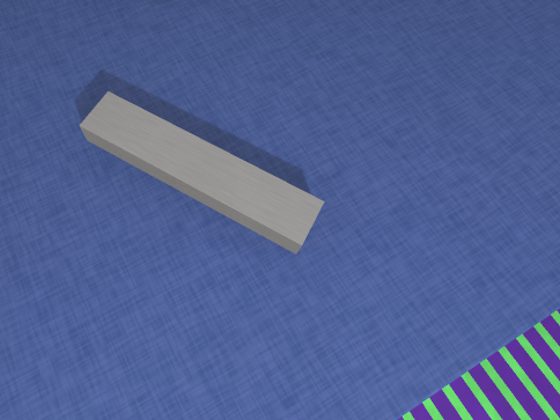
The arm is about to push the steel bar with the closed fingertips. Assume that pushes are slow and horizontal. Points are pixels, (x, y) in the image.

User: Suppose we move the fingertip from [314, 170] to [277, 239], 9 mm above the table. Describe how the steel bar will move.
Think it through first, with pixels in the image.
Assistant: In the image, it goes mostly down.
The center of mass is at [197, 168].
The push's line passes right of the center of mass.
Pushing down, right of the center of mass, turns it clockwise.
Answer: It slides, and turns clockwise by about 20° (seen from above).
